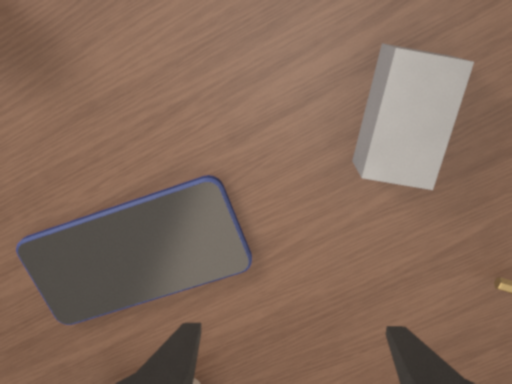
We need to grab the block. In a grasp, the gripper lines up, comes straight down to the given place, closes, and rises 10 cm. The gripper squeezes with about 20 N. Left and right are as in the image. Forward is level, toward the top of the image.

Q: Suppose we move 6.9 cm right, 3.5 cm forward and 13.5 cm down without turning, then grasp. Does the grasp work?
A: Yes

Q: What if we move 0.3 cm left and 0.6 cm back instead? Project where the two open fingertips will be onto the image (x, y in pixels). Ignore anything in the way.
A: [192, 340] and [374, 343]

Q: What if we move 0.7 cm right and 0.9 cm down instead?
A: [225, 310] and [400, 313]

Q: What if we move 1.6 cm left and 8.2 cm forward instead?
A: [128, 68] and [353, 69]

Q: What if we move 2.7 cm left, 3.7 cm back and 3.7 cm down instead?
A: [153, 344] and [293, 346]

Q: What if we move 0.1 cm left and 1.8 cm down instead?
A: [205, 295] and [371, 298]

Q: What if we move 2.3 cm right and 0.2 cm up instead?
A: [270, 331] and [458, 335]
